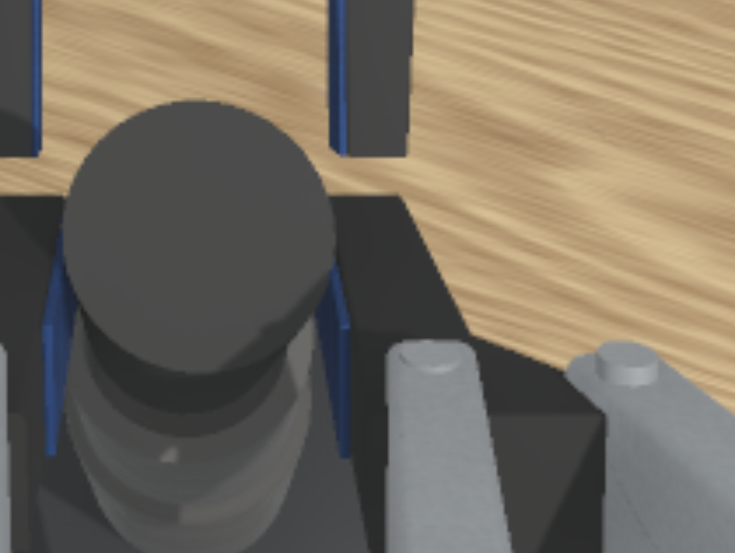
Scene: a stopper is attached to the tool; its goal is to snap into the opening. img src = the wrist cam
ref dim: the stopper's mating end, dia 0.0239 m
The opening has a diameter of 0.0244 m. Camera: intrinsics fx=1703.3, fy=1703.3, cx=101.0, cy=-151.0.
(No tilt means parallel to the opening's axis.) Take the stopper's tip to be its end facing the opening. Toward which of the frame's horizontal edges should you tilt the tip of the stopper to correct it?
Toward the bottom edge
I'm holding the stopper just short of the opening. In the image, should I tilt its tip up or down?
Down
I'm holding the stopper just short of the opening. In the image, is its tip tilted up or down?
Up
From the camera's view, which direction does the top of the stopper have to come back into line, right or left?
Left
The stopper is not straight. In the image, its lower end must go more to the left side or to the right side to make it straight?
right
